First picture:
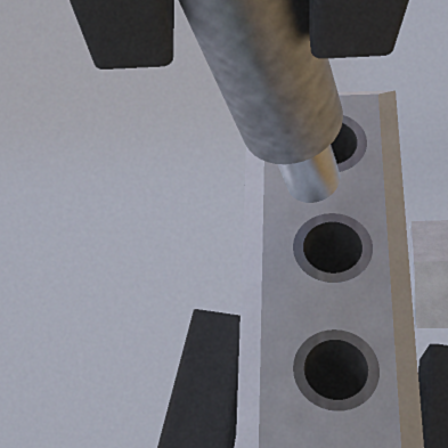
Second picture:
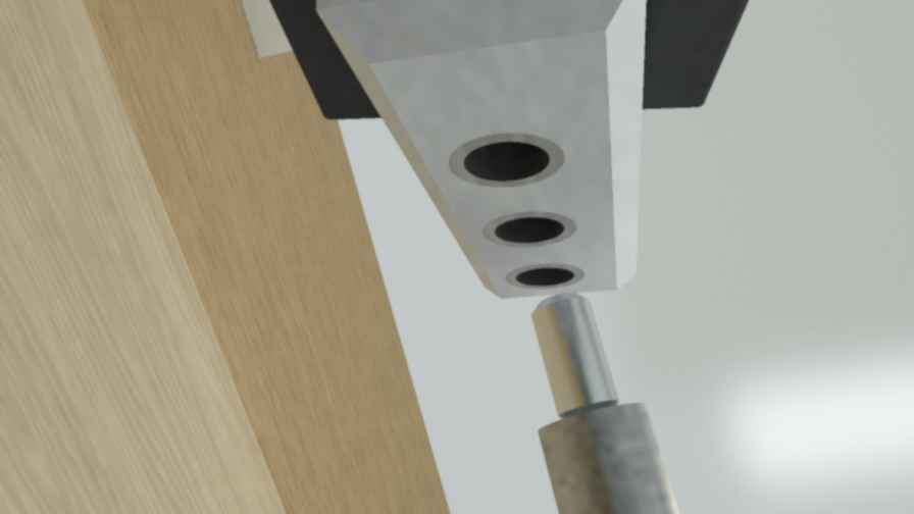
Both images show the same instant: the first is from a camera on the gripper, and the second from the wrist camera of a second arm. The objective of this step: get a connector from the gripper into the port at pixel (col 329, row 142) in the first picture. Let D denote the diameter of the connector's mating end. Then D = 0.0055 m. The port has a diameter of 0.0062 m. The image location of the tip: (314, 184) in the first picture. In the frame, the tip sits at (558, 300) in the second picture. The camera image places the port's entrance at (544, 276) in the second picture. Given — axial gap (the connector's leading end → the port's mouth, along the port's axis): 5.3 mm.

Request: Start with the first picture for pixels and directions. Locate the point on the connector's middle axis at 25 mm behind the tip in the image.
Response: (252, 17)
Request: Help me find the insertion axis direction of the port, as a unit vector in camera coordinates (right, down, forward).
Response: [0.13, 0.50, 0.85]
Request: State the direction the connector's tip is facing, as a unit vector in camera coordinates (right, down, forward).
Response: [0.33, 0.50, 0.80]
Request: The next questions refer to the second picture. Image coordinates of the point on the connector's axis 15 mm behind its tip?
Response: (604, 464)
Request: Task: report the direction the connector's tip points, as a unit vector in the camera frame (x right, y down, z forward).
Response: [-0.22, -0.91, 0.35]
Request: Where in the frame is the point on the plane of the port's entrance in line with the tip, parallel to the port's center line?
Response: (554, 246)
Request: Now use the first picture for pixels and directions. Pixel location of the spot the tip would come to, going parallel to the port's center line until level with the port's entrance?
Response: (314, 210)
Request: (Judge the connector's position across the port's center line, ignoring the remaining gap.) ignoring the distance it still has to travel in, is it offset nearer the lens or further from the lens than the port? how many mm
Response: nearer the lens, 9.0 mm
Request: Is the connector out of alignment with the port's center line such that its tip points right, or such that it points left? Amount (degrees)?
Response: Right, 12 degrees
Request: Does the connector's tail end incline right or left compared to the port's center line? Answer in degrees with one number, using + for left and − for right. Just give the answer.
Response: 12
